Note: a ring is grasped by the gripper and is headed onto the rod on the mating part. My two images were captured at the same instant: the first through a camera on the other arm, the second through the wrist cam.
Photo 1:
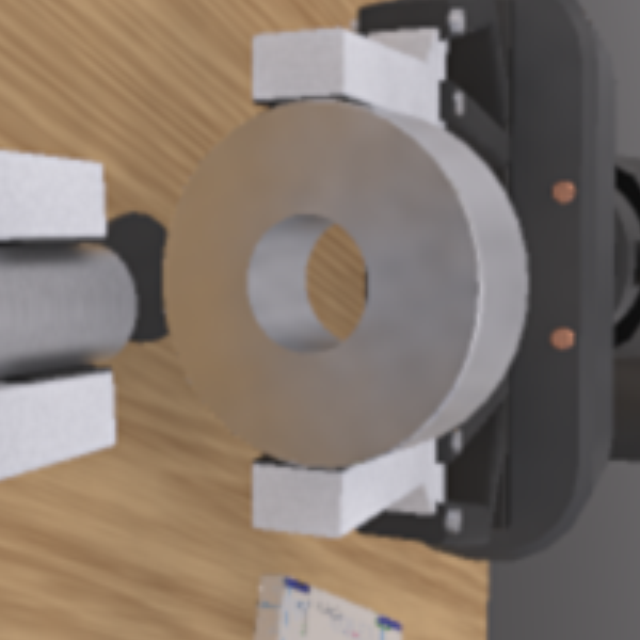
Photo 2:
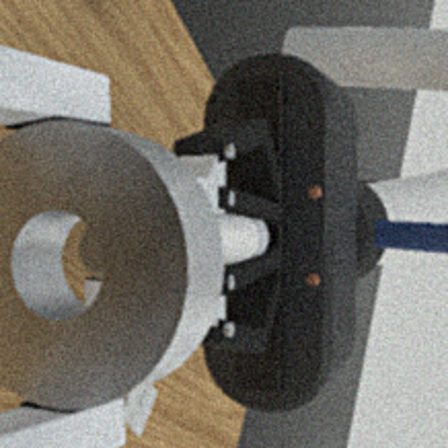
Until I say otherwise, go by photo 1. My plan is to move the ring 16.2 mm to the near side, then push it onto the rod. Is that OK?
Not yet. That move goes the wrong way. Move the ring 16.2 mm to the far side. Then push it straight on.

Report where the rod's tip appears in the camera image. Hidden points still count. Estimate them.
(99, 302)

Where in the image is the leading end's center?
(305, 284)

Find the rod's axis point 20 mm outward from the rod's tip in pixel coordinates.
(190, 295)

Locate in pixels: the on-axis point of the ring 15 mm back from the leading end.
(356, 280)

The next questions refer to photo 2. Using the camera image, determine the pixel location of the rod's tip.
(100, 249)

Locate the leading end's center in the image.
(103, 261)

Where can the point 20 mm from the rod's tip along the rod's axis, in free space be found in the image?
(52, 253)

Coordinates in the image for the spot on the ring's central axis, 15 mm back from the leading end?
(60, 265)

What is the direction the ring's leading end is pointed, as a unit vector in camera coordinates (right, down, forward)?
[0.43, -0.04, 0.90]

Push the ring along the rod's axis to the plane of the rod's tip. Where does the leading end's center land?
(160, 254)

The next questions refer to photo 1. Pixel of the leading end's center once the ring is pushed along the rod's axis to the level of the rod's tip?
(197, 292)
